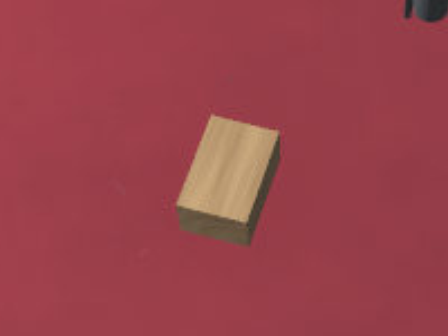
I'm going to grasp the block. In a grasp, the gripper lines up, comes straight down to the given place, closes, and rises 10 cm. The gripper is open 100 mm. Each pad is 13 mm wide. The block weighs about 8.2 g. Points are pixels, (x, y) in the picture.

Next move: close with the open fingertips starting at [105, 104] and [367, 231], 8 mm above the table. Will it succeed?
Yes.
